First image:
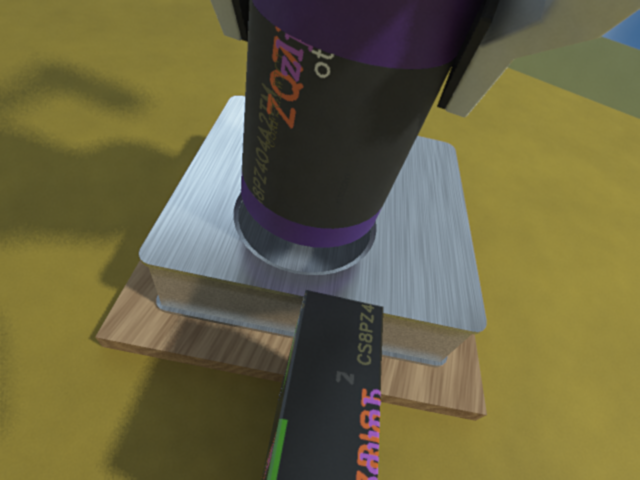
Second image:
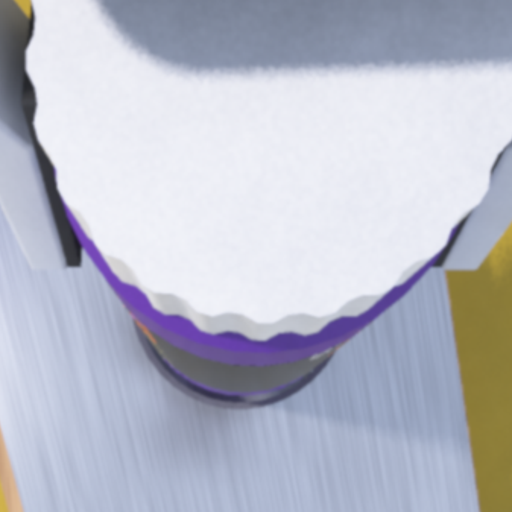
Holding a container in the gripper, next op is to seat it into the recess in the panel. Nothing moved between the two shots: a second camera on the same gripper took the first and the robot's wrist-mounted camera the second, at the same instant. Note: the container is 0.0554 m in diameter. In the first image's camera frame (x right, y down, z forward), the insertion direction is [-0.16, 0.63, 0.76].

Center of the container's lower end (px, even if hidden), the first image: (310, 195)
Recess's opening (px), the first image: (306, 215)
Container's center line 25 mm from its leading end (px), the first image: (324, 144)
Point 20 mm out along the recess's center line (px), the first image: (314, 179)
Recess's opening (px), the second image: (240, 296)
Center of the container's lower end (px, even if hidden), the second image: (243, 285)
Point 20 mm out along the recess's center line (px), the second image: (246, 277)
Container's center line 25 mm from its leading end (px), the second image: (247, 257)
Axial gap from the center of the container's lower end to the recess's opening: 11.7 mm
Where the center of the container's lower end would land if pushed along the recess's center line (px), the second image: (240, 296)
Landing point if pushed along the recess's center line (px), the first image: (306, 215)

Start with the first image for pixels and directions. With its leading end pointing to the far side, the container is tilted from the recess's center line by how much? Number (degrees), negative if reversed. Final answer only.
0.5

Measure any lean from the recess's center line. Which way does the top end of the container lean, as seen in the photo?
Right

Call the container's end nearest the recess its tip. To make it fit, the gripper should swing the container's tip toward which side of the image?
Right
